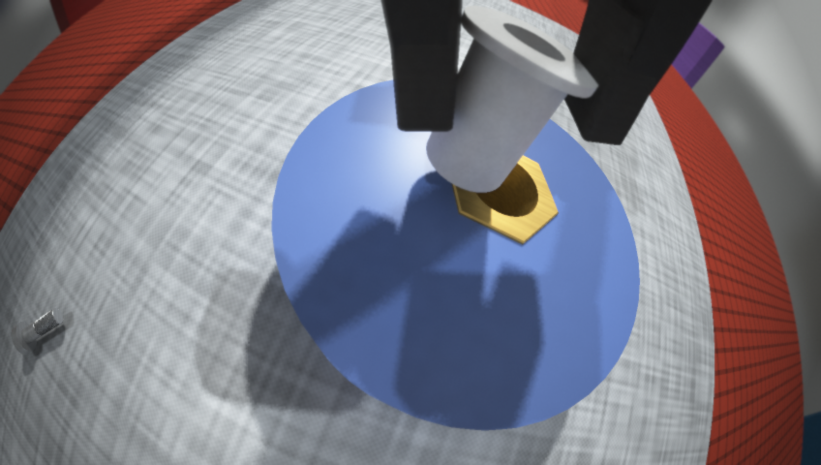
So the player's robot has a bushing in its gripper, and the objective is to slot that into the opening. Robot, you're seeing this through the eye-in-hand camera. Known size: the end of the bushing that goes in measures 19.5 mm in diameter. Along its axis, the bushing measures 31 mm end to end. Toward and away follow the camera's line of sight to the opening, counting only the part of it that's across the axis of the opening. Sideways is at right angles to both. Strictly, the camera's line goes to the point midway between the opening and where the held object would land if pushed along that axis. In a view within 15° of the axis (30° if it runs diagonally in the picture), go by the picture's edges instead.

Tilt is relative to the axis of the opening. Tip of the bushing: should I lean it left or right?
Right.
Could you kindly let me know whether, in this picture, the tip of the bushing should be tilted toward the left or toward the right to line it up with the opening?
The tip should be tilted toward the right.
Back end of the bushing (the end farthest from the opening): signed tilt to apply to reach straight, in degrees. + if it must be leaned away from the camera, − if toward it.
-5.5°
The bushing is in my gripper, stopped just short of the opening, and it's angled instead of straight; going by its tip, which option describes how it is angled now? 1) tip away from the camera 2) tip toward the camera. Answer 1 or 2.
2
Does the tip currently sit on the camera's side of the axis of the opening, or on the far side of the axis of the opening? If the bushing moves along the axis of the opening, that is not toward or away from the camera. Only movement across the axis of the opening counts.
camera's side
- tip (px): [466, 158]
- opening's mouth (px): [505, 183]
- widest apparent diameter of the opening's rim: 76 px
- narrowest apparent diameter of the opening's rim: 52 px
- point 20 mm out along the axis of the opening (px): [544, 129]
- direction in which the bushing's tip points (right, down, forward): [-0.29, 0.53, 0.80]
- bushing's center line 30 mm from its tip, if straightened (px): [523, 45]
